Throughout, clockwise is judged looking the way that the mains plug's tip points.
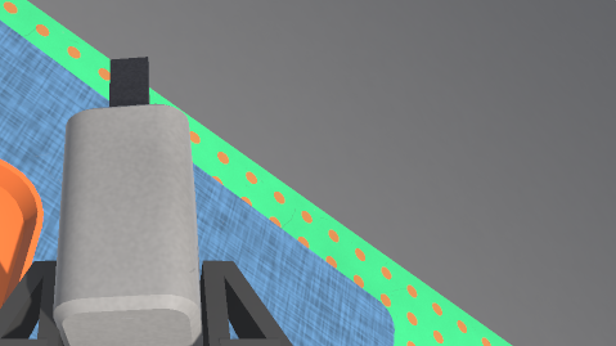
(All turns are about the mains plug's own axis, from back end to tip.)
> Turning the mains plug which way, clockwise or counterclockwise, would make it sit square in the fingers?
Clockwise
